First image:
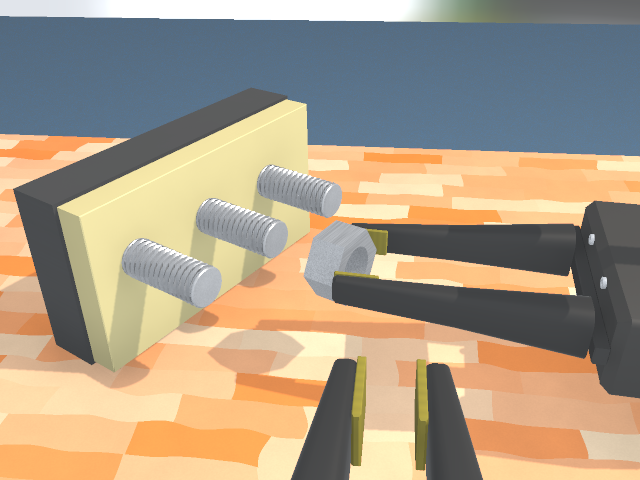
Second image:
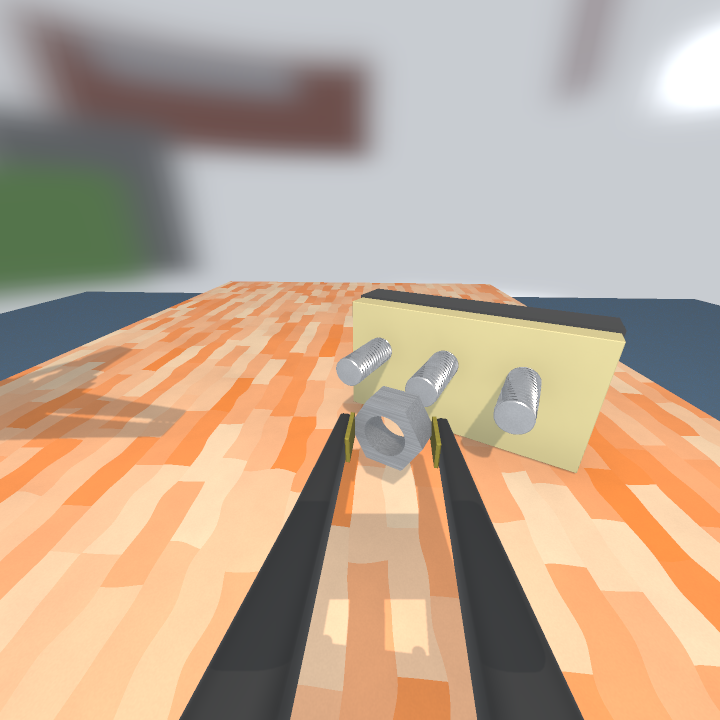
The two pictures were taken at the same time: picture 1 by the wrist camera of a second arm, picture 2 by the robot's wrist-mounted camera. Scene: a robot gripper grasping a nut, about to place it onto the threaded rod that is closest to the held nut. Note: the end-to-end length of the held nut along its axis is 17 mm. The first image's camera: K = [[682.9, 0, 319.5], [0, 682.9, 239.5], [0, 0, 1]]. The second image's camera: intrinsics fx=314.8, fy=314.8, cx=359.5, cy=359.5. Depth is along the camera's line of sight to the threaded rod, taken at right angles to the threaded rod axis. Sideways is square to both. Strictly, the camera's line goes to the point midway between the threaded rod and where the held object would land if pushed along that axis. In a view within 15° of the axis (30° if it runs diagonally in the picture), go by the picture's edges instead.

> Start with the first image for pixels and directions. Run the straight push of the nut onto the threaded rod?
Yes. It's lined up and straight, so slide it straight on.
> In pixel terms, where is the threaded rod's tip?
[276, 240]
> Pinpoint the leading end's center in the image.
[325, 257]
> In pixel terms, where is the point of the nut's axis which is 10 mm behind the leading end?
[343, 263]
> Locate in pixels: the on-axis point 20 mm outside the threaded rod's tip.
[309, 251]
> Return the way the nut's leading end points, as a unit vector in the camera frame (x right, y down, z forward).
[-0.82, -0.27, 0.50]
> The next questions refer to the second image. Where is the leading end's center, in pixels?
[399, 418]
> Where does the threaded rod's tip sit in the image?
[420, 392]
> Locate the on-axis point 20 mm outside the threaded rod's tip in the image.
[406, 409]
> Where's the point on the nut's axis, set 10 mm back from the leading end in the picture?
[390, 428]
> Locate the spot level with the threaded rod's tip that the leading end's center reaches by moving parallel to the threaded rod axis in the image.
[420, 392]
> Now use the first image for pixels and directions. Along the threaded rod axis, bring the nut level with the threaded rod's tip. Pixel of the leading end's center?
[277, 239]
